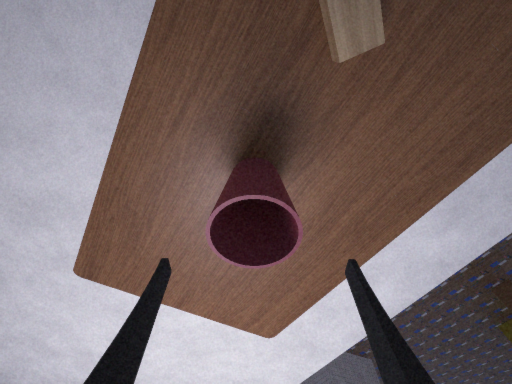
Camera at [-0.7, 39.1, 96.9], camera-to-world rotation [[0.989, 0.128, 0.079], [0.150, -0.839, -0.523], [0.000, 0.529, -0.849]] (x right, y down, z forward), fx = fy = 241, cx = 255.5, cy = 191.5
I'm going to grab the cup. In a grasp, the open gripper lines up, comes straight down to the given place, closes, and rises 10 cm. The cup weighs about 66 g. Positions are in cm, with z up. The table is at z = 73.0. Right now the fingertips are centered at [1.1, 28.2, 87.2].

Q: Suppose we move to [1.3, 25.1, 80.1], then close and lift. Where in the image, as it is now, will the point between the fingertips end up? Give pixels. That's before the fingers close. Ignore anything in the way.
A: [254, 227]

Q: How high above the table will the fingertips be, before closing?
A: 7.1 cm

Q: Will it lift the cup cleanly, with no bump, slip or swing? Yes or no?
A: Yes
